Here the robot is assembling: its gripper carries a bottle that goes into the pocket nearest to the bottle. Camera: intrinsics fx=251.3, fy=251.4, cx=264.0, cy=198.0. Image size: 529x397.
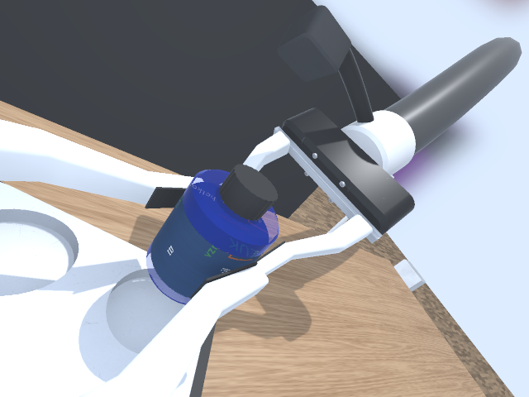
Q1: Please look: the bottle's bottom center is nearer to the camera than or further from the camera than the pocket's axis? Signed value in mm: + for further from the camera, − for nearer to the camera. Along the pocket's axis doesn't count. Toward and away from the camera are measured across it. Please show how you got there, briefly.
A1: Bottom at (188, 267), pocket at (156, 306)
Gap along the axis ≈ 27.4 mm
Pushed straight in, it lands at (167, 294)
Its miss has a component of 16.5 px further from the camera
Scale that way ≈ 1.68 px/mm
Offset = 16.5 / 1.68 = 9.8 mm
Final answer: 9.8

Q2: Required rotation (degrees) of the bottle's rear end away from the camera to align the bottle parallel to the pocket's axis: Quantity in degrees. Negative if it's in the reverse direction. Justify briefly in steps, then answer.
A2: If it were straight, the bottle would be seen about 43° from end-on
It's seen about 43° from end-on
Its rear end leans 43 - 43 = 0°
Final answer: 0

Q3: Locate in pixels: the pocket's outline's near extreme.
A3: (124, 346)

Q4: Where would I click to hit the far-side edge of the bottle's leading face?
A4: (205, 245)

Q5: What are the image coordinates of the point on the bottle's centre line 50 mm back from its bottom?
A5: (240, 202)

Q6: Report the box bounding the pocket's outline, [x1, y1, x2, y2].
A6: [106, 268, 196, 355]

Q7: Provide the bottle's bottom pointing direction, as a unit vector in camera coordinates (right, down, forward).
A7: [-0.59, 0.69, 0.42]

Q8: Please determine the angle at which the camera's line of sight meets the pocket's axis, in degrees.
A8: 34°

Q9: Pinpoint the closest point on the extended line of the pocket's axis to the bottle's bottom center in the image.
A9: (178, 278)
